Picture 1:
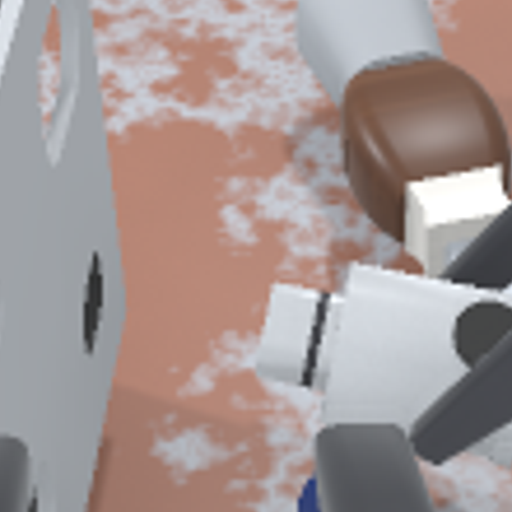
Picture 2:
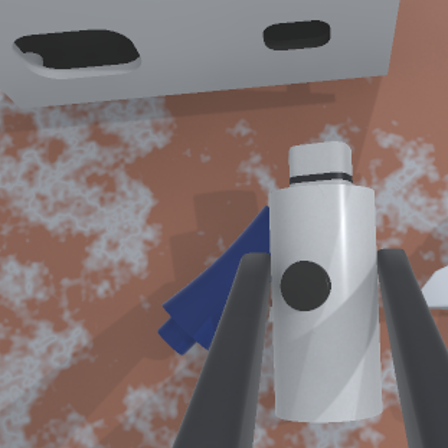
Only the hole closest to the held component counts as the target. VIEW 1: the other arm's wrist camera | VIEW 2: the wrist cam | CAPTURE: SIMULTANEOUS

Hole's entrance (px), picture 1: (92, 304)
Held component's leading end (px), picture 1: (264, 329)
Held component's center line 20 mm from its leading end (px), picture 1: (395, 355)
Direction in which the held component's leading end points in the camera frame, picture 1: [-0.98, -0.20, 0.04]
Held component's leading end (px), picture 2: (319, 147)
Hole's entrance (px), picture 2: (297, 36)
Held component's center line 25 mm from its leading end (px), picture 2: (323, 255)
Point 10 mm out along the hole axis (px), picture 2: (301, 75)
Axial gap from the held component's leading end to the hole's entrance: 25 mm
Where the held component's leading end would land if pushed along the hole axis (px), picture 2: (309, 50)
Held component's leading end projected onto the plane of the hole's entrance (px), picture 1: (99, 323)
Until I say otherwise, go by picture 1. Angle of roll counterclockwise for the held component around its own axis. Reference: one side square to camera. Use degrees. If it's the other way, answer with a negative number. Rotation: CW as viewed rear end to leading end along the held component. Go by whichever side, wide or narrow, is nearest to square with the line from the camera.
-26
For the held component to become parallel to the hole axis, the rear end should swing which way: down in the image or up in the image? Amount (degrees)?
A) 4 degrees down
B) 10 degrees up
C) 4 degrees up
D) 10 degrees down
B
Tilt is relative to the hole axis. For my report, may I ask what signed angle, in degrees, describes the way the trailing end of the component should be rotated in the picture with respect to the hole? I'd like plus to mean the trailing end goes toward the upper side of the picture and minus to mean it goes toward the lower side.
+10°
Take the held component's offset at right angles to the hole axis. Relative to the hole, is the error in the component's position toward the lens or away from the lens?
Away from the lens
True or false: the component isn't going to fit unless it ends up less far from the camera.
True
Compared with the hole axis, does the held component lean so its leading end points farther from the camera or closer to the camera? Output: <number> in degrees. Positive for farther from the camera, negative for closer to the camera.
-4
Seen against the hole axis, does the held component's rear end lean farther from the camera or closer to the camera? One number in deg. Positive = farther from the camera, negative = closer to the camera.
4
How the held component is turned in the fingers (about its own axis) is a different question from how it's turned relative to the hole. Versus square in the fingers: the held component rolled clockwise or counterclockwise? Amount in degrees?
20 degrees counterclockwise
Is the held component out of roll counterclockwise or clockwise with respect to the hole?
Counterclockwise
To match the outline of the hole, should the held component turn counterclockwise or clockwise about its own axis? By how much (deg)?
20 degrees clockwise
